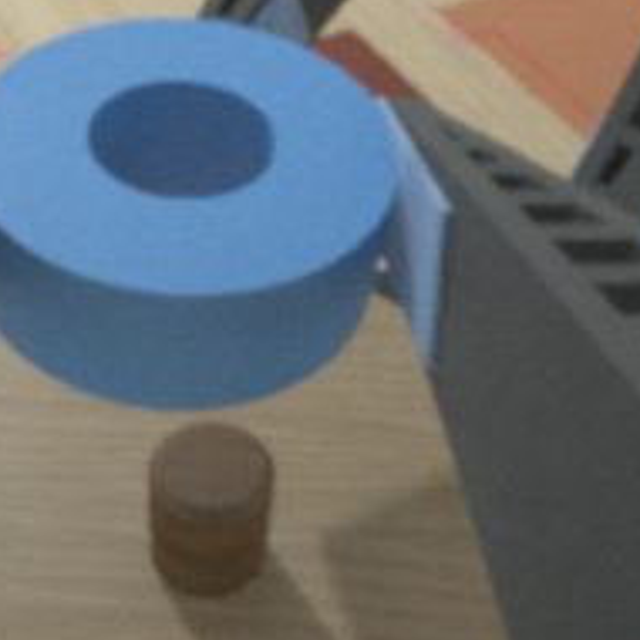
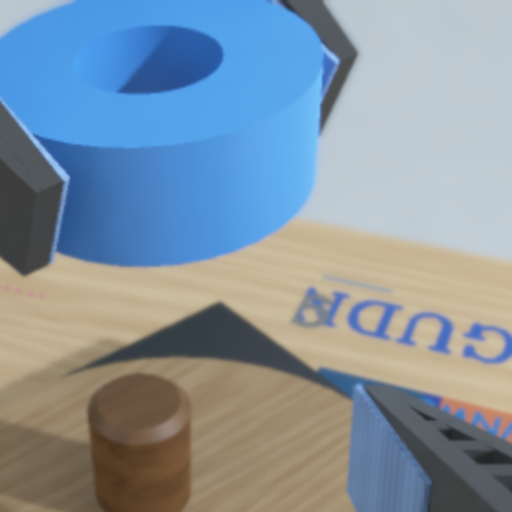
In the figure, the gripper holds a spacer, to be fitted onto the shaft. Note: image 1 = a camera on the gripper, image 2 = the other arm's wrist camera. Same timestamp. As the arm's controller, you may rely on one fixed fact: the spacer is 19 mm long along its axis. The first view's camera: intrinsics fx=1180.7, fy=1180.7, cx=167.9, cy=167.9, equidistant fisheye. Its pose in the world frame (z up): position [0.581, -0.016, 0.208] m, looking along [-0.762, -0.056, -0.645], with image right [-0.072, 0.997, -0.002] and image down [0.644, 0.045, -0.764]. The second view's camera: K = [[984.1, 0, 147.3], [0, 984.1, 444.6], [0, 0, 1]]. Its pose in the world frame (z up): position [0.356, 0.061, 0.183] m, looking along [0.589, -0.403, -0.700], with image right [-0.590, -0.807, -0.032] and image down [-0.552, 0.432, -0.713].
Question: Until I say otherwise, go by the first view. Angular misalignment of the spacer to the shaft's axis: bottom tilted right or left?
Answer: Left

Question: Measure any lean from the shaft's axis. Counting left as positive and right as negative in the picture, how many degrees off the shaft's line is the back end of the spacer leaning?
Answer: -3°
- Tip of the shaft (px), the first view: [211, 464]
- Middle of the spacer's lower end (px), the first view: [173, 254]
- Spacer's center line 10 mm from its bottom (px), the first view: [177, 195]
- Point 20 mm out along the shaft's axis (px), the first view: [215, 384]
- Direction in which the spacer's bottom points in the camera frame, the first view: [-0.05, 0.76, 0.64]
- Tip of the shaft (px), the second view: [138, 400]
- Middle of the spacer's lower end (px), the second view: [156, 173]
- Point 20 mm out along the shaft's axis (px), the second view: [134, 316]
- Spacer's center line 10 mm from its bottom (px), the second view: [152, 116]
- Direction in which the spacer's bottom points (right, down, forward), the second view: [0.07, 0.69, 0.72]
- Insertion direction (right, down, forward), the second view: [0.03, 0.71, 0.70]
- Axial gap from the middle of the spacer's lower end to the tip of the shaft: 46.0 mm
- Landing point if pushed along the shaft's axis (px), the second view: [162, 386]
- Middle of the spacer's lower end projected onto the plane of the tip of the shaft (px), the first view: [173, 464]
